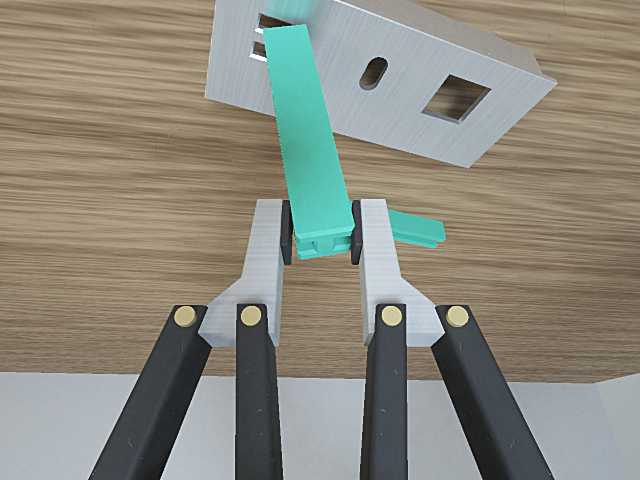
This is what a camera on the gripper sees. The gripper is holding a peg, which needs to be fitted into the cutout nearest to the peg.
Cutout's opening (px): (277, 43)
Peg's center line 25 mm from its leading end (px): (294, 90)
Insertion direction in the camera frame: [0.00, -0.86, 0.51]
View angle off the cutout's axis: 33 degrees
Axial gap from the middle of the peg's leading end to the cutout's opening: 0.002 m
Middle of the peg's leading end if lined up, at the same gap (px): (277, 46)
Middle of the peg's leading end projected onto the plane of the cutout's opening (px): (285, 41)
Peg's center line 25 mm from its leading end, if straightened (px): (282, 87)

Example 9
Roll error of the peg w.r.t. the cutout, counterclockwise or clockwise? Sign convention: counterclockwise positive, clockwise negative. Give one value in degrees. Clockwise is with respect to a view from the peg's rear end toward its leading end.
+20

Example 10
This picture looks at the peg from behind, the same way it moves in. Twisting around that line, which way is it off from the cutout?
Counterclockwise.

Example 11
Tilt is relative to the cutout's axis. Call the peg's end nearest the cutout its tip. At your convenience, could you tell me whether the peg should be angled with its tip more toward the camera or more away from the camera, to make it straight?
Away

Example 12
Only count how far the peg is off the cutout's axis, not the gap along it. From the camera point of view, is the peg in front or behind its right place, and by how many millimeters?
In front, 1 mm

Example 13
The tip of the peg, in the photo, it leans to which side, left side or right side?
left

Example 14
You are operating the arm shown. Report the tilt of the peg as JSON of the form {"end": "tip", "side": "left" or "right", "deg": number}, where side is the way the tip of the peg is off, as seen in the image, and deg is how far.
{"end": "tip", "side": "left", "deg": 10}

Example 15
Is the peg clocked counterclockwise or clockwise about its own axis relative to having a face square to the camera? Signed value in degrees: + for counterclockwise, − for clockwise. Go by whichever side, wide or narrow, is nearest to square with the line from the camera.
-6
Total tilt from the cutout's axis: 10 degrees
